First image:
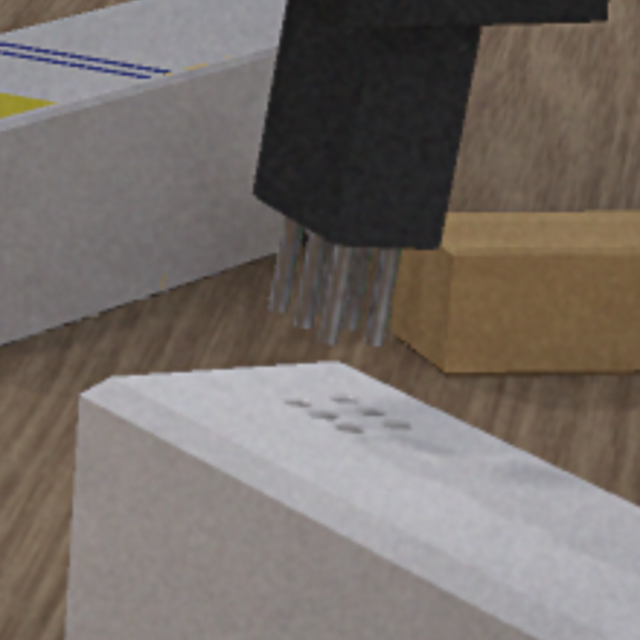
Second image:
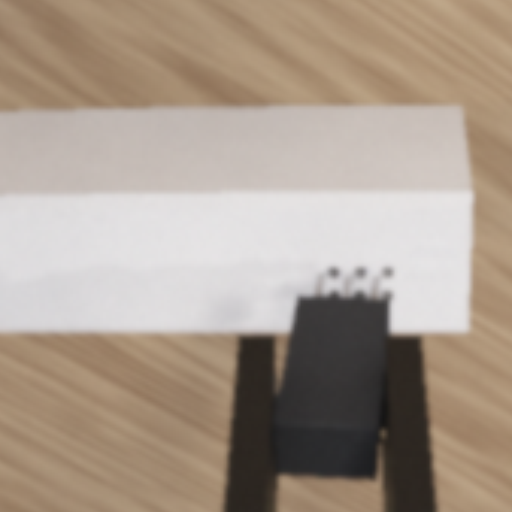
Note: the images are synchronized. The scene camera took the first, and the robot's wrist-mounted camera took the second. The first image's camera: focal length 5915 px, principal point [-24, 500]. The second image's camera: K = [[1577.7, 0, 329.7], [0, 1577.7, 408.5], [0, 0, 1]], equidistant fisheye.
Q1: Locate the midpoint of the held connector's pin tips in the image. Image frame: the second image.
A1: [348, 289]

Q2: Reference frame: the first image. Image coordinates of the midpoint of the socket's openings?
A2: [348, 413]

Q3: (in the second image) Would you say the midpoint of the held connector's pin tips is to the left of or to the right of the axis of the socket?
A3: left

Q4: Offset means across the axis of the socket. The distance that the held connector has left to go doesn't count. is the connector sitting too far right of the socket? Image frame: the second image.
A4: no

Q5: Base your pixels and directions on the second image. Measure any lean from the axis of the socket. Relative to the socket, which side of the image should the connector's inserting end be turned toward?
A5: Left

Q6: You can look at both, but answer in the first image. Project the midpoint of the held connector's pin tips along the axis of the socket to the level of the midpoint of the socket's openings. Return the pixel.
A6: [319, 421]

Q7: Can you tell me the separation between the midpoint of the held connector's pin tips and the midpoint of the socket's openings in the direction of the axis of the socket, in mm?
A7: 6.5

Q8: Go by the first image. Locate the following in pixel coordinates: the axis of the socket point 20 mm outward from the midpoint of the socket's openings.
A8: [369, 119]

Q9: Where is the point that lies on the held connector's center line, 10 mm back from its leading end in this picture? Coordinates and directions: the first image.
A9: [352, 181]

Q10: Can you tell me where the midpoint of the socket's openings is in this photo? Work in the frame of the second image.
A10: [360, 285]

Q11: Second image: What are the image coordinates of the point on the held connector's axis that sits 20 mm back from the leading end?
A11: [334, 387]

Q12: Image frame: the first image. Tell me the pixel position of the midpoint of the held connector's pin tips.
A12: [325, 326]

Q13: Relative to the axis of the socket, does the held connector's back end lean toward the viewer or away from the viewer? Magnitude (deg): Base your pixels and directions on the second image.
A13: 5 deg away

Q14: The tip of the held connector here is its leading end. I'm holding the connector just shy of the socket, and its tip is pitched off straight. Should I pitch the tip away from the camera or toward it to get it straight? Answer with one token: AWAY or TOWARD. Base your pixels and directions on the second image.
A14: AWAY

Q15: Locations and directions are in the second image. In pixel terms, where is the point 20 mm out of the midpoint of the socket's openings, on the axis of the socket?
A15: [358, 367]

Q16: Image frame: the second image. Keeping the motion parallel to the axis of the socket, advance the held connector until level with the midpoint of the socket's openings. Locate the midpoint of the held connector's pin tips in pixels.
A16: [349, 264]

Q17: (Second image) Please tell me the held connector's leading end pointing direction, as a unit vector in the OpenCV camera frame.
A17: [0.09, -0.63, 0.77]

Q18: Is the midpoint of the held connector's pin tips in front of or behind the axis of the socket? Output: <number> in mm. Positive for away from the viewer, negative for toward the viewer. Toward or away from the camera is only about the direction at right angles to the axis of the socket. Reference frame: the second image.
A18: -3.0

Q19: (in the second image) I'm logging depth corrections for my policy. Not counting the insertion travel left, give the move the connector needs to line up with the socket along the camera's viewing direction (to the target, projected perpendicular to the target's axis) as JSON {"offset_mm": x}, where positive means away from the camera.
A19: {"offset_mm": 3.0}

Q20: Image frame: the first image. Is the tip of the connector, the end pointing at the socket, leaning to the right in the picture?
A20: No

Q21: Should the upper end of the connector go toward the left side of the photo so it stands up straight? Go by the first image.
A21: Yes
